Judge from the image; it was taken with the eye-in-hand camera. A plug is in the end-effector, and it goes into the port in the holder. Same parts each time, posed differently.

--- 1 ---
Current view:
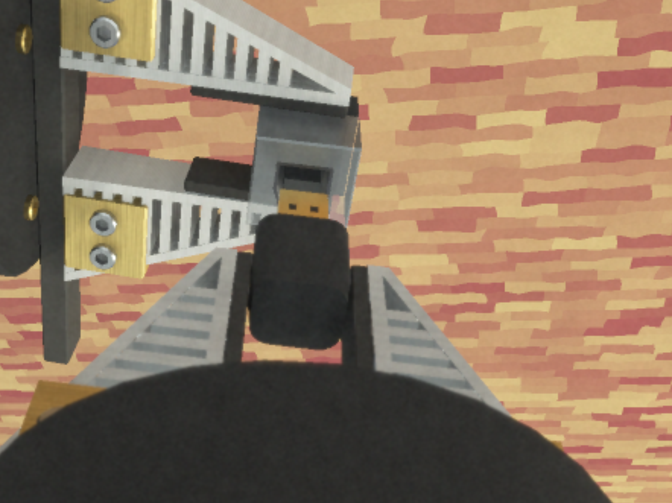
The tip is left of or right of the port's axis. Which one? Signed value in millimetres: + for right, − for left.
0
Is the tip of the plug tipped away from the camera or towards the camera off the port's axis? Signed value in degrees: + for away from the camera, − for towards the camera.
0
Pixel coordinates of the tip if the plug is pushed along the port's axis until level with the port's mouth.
(301, 188)
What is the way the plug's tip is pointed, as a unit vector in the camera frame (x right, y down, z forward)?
[0.07, -0.58, 0.81]
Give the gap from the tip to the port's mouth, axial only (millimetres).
7 mm

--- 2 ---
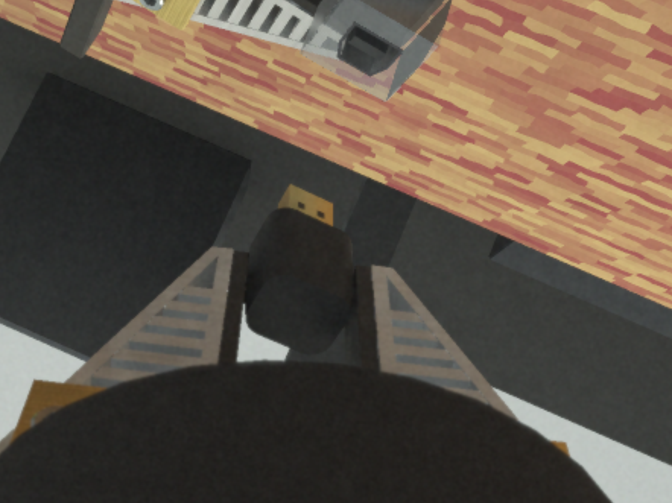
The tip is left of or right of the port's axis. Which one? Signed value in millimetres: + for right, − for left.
-2
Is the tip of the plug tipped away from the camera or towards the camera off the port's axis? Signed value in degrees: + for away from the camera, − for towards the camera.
27
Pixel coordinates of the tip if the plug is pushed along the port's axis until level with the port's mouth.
(343, 88)
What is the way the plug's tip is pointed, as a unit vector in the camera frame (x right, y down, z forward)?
[0.07, -0.58, 0.81]
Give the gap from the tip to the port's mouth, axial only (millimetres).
28 mm

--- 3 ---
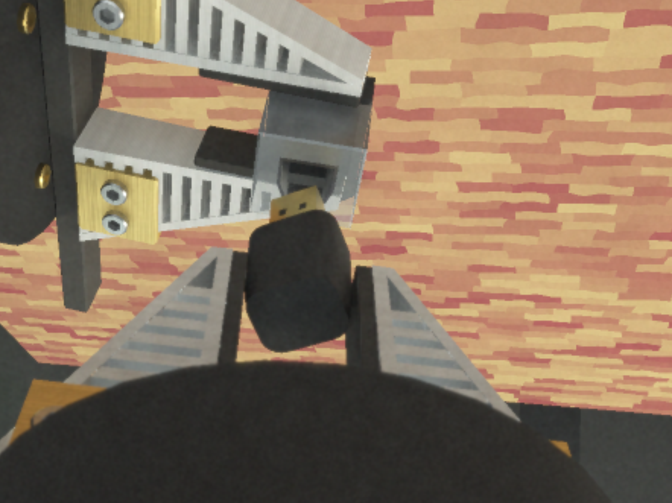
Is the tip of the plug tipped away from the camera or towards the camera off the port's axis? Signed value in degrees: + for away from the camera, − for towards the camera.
10
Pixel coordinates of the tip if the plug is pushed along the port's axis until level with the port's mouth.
(304, 190)
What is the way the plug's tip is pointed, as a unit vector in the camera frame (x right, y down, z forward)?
[0.07, -0.58, 0.81]
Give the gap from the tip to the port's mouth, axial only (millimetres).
5 mm

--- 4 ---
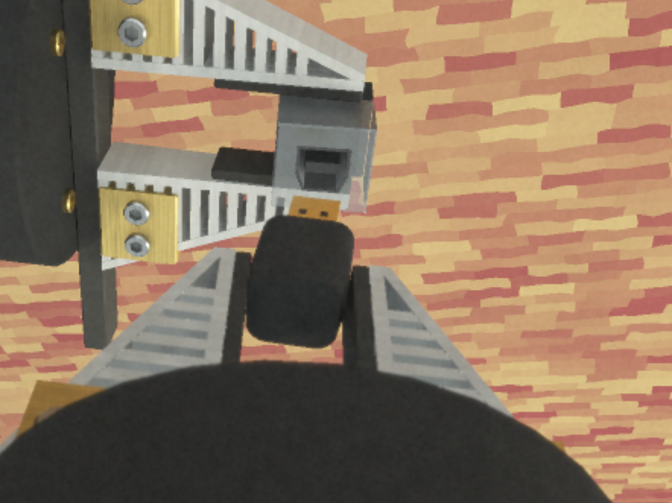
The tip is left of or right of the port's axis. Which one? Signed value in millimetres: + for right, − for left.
-1
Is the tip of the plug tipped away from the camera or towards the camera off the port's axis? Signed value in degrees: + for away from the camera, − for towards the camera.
4
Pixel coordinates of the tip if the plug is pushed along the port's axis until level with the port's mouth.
(315, 164)
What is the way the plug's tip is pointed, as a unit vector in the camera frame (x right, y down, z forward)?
[0.18, -0.53, 0.83]
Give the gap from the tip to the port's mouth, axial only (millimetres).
19 mm

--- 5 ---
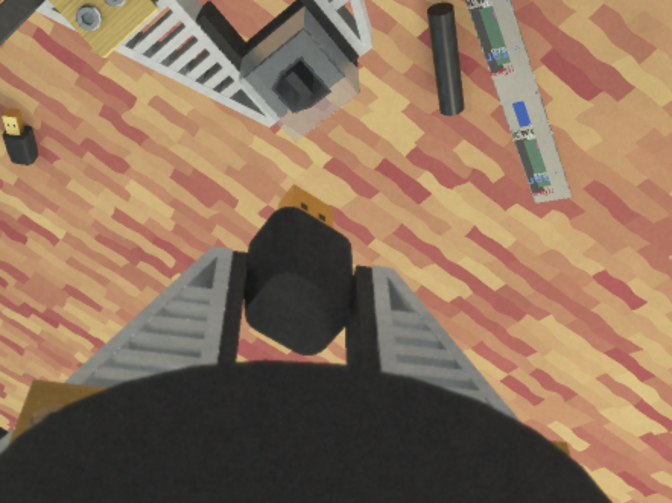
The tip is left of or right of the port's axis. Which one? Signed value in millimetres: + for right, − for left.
1
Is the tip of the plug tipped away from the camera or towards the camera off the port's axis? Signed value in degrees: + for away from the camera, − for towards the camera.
0
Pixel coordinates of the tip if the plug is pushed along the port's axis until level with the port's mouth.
(304, 102)
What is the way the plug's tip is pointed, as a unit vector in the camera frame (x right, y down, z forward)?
[0.07, -0.58, 0.81]
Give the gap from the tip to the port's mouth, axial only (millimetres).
45 mm

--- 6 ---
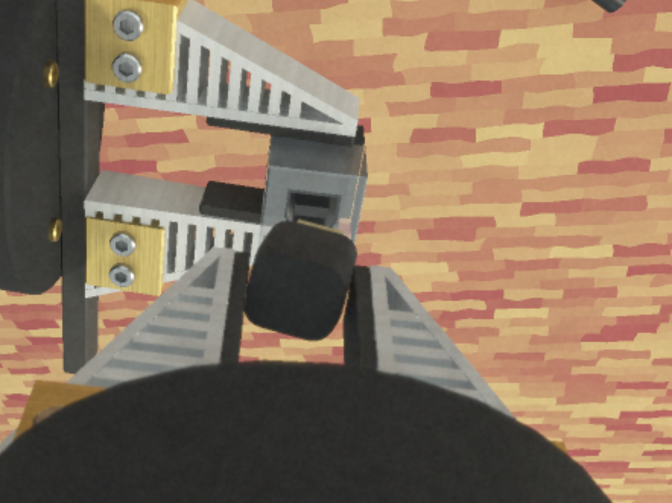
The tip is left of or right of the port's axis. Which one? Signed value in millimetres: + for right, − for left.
1
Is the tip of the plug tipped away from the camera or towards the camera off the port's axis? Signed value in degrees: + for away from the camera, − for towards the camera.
18
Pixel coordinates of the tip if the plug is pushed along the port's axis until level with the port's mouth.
(316, 201)
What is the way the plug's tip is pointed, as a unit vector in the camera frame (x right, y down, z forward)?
[0.19, -0.30, 0.93]
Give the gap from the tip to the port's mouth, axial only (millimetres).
15 mm

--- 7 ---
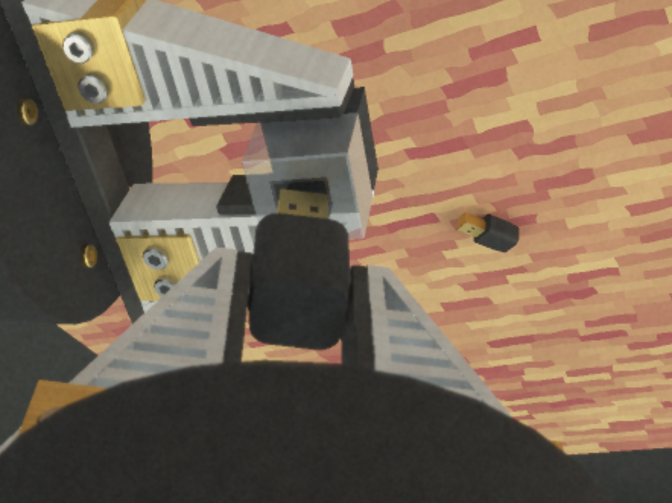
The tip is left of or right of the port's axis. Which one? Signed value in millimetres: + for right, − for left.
0
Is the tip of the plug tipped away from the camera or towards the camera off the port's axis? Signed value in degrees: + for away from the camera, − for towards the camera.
8
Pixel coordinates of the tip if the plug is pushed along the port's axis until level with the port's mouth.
(303, 202)
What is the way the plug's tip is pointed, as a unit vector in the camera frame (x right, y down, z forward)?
[0.07, -0.58, 0.81]
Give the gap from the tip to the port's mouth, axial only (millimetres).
2 mm

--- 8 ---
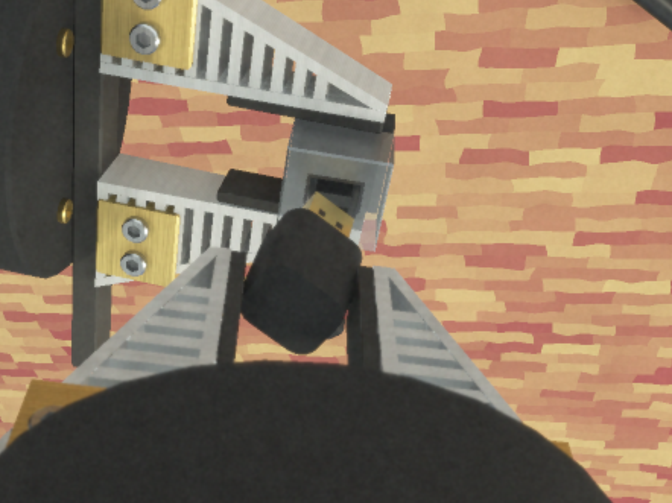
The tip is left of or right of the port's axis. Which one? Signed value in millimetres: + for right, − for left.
-1
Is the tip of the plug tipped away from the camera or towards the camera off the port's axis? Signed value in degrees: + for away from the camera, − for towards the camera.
2
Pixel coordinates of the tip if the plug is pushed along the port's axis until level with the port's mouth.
(325, 203)
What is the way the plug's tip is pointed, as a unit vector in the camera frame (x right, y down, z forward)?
[0.22, -0.51, 0.83]
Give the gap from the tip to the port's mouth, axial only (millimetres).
6 mm
